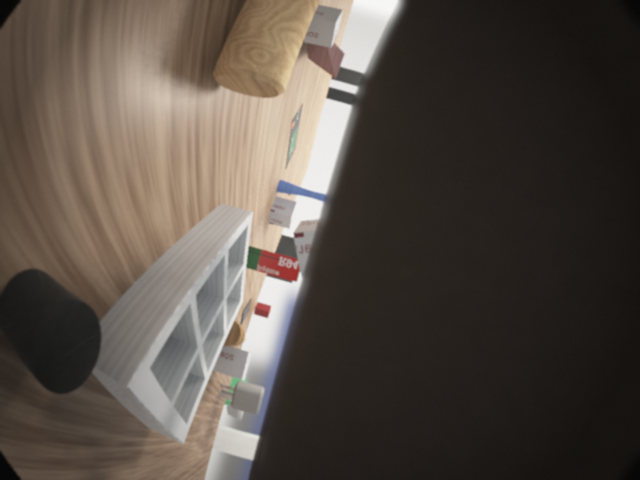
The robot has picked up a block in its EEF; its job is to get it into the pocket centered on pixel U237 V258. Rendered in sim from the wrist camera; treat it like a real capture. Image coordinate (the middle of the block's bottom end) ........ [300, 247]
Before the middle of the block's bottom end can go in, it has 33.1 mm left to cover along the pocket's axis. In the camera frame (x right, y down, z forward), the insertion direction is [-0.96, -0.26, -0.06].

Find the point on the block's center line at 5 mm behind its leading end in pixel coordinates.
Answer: [308, 246]
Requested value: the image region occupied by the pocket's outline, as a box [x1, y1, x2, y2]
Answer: [226, 224, 248, 293]
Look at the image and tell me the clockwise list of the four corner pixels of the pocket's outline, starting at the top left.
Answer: [248, 224], [243, 264], [226, 293], [228, 249]
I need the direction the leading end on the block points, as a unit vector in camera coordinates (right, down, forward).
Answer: [-0.99, 0.11, 0.12]
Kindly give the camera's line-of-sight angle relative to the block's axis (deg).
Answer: 79°
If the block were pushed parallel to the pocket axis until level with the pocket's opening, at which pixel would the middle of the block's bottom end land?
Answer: [252, 234]
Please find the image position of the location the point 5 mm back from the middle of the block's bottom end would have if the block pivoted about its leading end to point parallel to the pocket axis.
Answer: [308, 249]
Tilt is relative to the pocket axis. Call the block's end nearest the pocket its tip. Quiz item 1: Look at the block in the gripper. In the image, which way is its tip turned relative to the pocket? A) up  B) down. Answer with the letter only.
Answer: B
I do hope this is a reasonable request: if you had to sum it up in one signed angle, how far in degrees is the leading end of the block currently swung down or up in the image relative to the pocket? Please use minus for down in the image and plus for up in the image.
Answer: -20°
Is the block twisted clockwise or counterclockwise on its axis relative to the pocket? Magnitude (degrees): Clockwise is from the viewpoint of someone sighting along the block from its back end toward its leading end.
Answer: clockwise, 10°
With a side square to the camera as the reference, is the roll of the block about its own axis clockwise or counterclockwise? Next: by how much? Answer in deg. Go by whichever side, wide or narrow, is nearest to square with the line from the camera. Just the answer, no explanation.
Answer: counterclockwise, 19°
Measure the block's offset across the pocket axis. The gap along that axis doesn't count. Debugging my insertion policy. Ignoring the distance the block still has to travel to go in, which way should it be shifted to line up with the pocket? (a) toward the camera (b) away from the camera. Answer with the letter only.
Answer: a
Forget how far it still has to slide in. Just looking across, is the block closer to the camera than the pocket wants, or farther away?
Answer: farther away
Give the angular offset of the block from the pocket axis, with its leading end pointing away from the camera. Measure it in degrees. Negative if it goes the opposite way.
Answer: 13
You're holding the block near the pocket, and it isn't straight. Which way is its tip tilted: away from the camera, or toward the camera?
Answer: away
